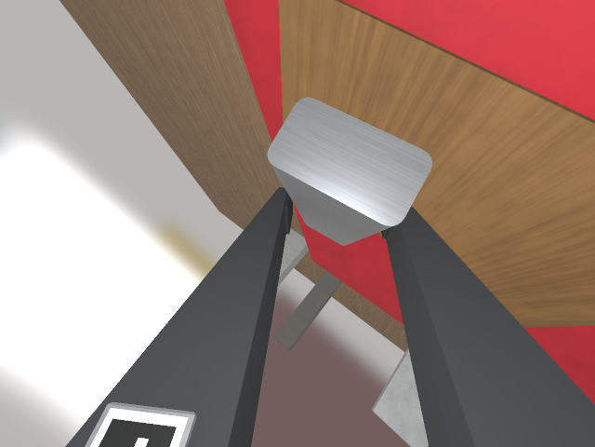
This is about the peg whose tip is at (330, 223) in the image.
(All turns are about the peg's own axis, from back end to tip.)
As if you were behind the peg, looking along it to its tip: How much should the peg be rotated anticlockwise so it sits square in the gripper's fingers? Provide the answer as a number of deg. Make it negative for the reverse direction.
27
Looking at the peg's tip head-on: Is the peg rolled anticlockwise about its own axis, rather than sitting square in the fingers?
Yes
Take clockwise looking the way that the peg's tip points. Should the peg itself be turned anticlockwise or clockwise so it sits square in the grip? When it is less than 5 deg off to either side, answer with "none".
Anticlockwise
